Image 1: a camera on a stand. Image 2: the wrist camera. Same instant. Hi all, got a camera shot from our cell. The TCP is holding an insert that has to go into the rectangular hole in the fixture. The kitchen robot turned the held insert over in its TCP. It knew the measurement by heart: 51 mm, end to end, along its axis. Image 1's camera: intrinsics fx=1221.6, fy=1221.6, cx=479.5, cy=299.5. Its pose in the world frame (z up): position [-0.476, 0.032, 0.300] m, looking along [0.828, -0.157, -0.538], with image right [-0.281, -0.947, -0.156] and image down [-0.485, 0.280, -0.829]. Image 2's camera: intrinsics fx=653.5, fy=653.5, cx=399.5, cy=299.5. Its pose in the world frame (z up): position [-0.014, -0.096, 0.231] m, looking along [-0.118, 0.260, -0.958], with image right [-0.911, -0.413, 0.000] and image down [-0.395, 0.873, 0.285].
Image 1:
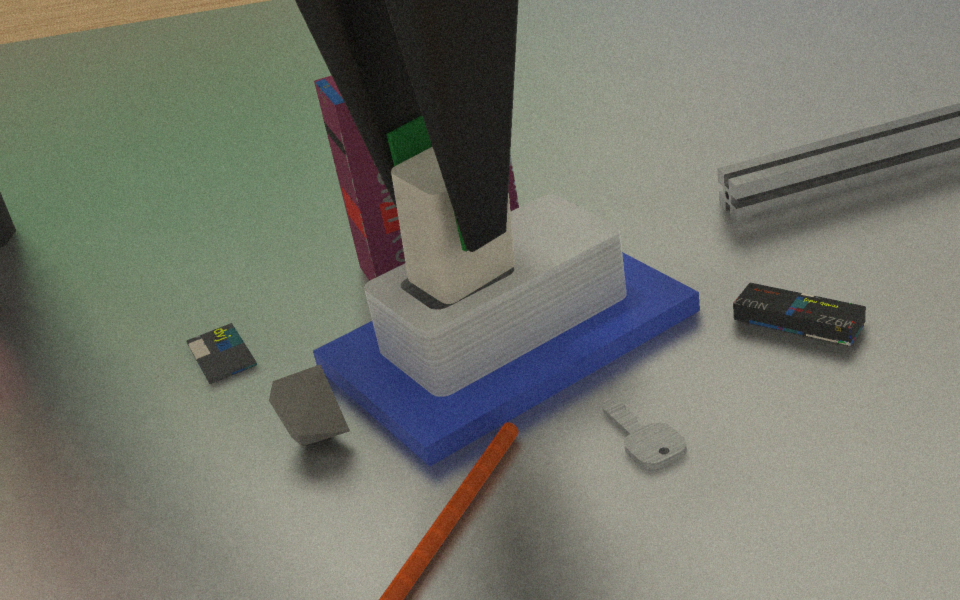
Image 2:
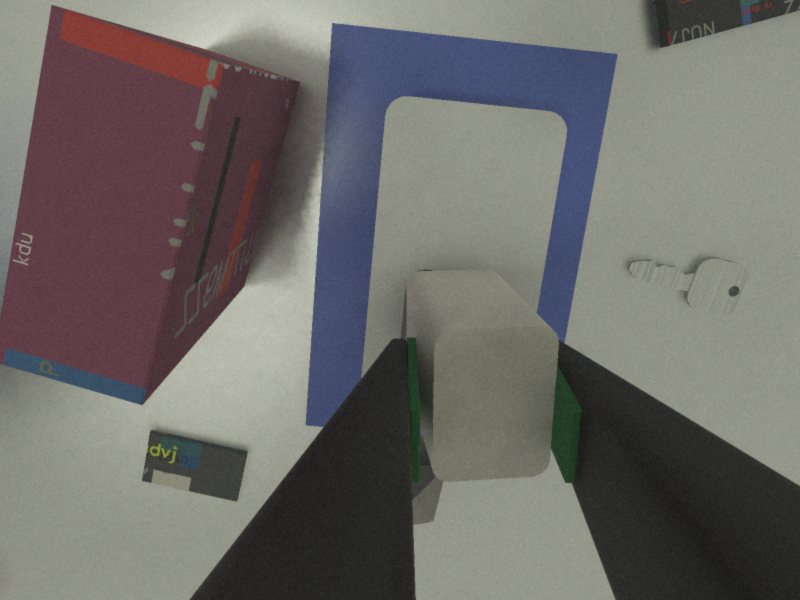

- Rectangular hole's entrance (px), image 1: x=457, y=277
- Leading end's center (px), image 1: x=461, y=270
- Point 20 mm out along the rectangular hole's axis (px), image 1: x=448, y=235
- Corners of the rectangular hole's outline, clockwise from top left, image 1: x=395, y=284, x=476, y=243, x=519, y=269, x=436, y=313
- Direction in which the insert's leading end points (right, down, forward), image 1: [0.09, 0.78, 0.61]
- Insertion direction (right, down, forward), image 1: [0.16, 0.83, 0.54]
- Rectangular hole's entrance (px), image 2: x=451, y=337
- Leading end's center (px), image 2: x=452, y=330
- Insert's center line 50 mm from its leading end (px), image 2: x=492, y=403
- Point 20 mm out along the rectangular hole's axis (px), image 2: x=457, y=361
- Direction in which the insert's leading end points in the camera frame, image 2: [-0.11, -0.29, 0.95]
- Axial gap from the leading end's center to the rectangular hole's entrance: 1.8 mm
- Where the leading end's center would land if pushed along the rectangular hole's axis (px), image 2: x=452, y=329
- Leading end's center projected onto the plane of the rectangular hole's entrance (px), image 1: x=462, y=274

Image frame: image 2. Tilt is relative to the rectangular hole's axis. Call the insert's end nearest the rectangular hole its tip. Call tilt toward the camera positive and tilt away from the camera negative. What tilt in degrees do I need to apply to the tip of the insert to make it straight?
-1.8°

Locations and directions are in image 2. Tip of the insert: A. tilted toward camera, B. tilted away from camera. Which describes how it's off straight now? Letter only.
A

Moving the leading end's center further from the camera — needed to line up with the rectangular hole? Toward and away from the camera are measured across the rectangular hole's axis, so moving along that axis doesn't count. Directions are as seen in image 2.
Yes

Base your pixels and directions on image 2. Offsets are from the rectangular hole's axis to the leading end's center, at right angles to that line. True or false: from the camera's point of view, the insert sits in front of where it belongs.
True

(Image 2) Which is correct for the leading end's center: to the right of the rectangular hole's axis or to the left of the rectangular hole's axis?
Right

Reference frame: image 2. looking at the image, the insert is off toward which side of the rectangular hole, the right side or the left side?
the right side

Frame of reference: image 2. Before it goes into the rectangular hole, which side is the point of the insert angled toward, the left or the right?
It's angled toward the left.

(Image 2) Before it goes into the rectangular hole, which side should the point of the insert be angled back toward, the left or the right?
It should be angled back toward the right.

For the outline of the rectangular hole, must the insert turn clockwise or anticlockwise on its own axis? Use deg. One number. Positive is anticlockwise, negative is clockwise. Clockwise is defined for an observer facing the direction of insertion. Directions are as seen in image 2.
-5.8

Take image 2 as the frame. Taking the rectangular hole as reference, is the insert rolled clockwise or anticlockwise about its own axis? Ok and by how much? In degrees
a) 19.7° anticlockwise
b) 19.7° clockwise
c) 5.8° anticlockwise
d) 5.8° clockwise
c

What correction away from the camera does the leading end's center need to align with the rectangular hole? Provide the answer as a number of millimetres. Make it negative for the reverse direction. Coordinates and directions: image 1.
-1.4

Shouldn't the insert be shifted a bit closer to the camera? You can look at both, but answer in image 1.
Yes
